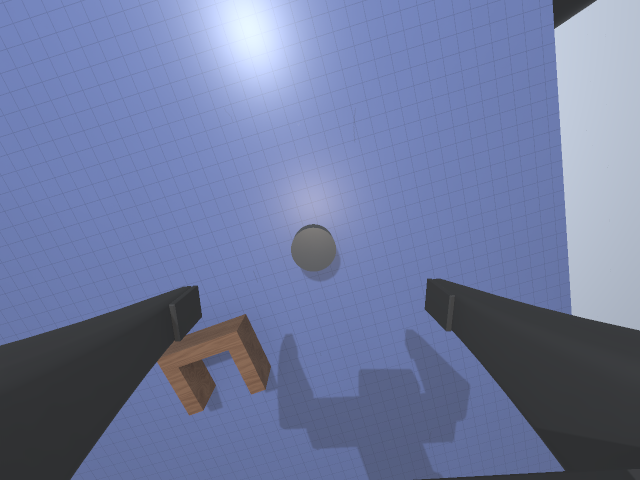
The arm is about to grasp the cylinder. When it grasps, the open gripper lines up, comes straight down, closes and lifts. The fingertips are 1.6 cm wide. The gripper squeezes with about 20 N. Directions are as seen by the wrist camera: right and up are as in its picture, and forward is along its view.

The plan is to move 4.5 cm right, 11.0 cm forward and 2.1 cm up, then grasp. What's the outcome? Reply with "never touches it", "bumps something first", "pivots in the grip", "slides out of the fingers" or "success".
bumps something first

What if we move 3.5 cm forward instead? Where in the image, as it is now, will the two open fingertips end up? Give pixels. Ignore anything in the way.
(230, 285) and (399, 280)

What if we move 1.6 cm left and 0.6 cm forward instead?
(174, 297) and (389, 291)

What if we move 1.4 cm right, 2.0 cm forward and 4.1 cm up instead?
(243, 217) and (433, 213)

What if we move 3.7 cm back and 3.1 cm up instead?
(136, 233) and (479, 225)

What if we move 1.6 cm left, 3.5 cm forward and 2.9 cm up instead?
(204, 238) and (375, 234)

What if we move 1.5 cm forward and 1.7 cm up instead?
(215, 261) and (412, 256)

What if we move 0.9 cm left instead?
(181, 301) and (407, 293)

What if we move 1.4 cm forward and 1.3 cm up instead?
(214, 268) and (413, 263)
